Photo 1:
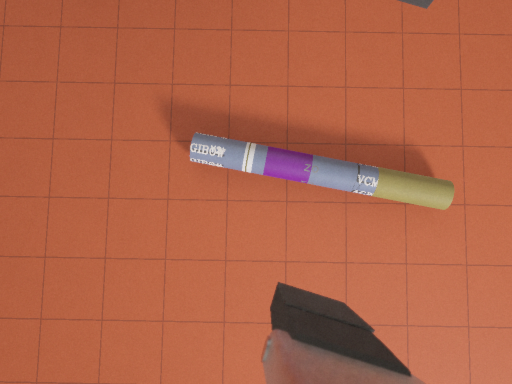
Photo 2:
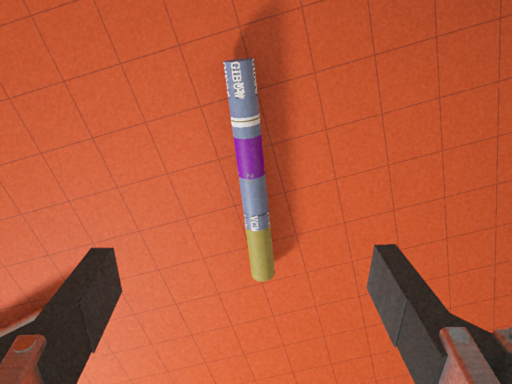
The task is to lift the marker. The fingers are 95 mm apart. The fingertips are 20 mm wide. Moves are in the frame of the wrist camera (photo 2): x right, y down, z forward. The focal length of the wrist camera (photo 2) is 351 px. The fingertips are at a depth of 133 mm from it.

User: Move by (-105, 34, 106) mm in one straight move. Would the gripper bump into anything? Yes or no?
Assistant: No

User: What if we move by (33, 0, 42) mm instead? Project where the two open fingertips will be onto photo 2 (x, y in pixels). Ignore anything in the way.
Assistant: (219, 251) and (409, 249)

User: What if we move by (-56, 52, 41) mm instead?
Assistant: (36, 357) and (230, 353)

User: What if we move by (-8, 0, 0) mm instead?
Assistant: (97, 270) and (349, 266)

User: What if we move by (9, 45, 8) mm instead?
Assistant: (150, 379) and (386, 374)

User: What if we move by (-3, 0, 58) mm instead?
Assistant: (155, 245) and (330, 244)
